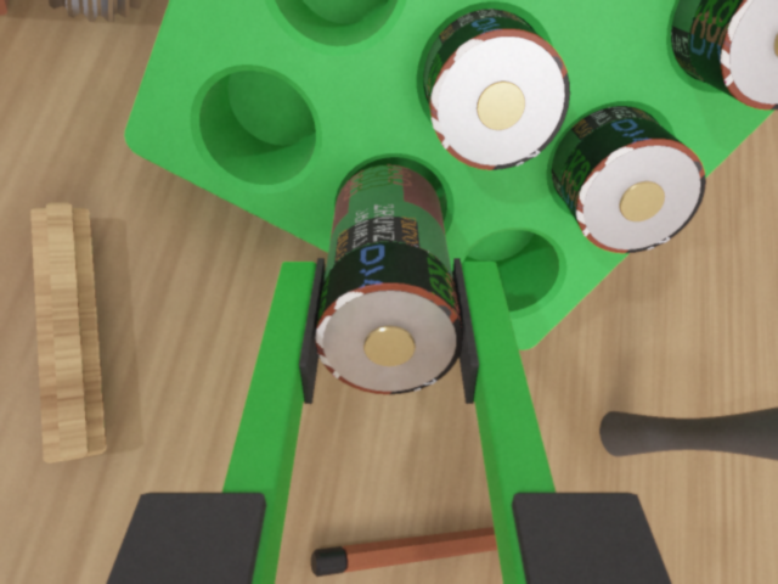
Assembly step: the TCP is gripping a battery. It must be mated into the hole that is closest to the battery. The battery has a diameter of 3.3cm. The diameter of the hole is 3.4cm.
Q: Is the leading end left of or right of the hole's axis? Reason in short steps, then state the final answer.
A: Leading end at (387, 214), hole at (394, 210)
Gap along the axis ≈ 2.1 mm
Pushed straight in, it lands at (387, 211)
Its miss has a component of 6.3 px left
Scale that way ≈ 3.16 px/mm
Offset = 6.3 / 3.16 = 2.0 mm
Answer: left
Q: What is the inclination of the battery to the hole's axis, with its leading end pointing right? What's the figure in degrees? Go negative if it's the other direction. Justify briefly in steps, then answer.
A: Leading end at (387, 214)
50 mm back along its center line: (389, 313)
If it were straight, that would be at (387, 310)
The difference has a component of 1.5 px right
At about 4.19 px/mm, that's 1.5 / 4.19 = 0.4 mm
Its tail end leans asin(0.4 / 50) = 0° that way
Answer: 0
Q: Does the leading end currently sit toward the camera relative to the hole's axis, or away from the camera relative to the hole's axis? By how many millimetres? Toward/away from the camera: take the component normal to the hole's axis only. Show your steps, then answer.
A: Leading end at (387, 214), hole at (394, 210)
Gap along the axis ≈ 2.1 mm
Pushed straight in, it lands at (387, 211)
Its miss has a component of 0.3 px away from the camera
Scale that way ≈ 2.86 px/mm
Offset = 0.3 / 2.86 = 0.1 mm
Answer: away, 0.1 mm
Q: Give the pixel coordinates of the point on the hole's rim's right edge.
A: (447, 210)
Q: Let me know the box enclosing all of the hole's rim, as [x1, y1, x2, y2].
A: [340, 159, 447, 256]
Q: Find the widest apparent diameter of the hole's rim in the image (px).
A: 107 px
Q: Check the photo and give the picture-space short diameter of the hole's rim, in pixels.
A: 96 px
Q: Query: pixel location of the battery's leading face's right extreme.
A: (440, 213)
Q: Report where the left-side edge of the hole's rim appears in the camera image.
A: (340, 211)
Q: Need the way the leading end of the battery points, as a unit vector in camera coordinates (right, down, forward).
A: [-0.01, -0.59, 0.81]
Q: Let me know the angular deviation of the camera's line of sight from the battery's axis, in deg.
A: 28°
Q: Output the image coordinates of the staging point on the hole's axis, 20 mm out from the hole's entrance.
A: (394, 242)
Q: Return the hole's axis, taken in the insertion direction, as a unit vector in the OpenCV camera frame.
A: [0.00, -0.58, 0.82]
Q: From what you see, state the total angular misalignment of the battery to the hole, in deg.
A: 1°
